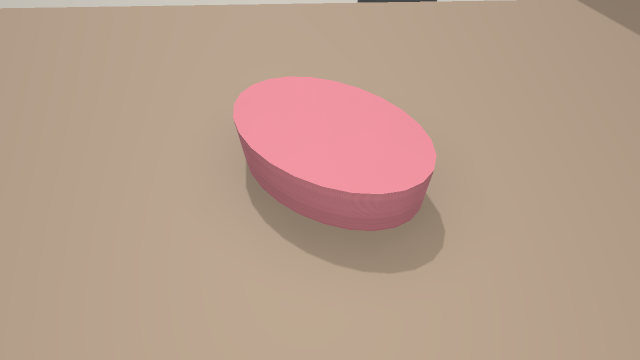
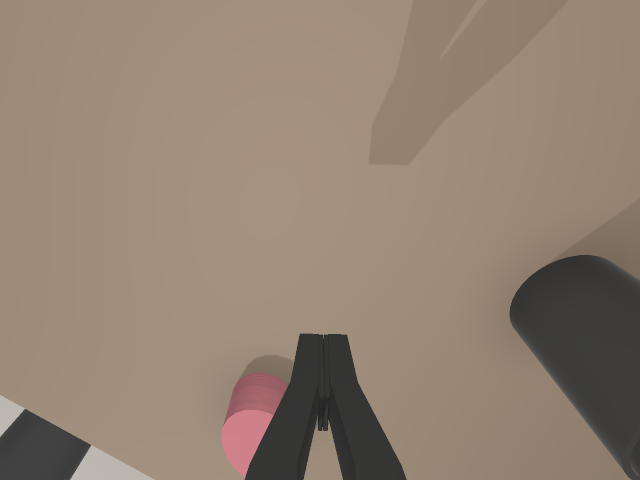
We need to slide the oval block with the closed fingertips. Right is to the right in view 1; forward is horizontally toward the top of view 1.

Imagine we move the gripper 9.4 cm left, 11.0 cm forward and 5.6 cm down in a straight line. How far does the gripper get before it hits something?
About 13.7 cm
